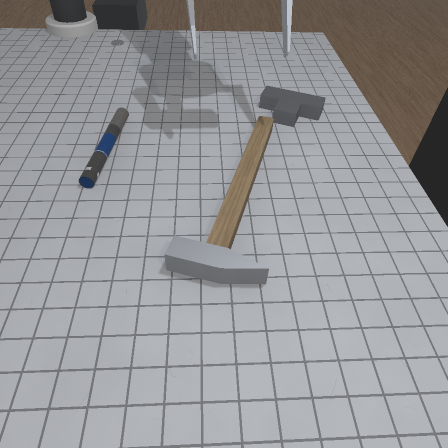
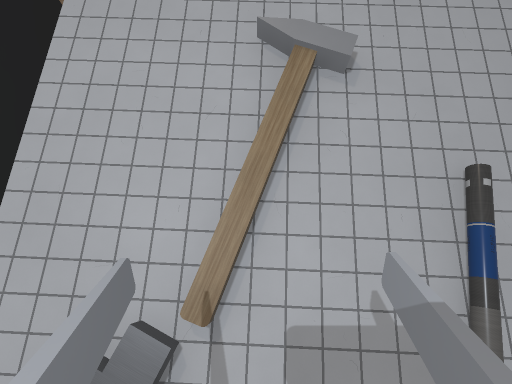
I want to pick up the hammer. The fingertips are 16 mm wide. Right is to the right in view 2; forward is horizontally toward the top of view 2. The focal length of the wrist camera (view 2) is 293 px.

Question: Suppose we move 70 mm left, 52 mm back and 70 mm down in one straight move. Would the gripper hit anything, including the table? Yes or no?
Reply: No

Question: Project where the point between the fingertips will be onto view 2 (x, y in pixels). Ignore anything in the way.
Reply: [130, 372]

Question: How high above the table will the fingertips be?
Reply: 33 mm

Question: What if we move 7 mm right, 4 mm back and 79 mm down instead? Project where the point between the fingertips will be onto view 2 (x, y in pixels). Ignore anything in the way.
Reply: [268, 280]

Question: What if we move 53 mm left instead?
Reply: [115, 270]

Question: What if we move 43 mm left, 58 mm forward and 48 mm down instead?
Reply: [185, 171]

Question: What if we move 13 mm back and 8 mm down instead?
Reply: [258, 305]
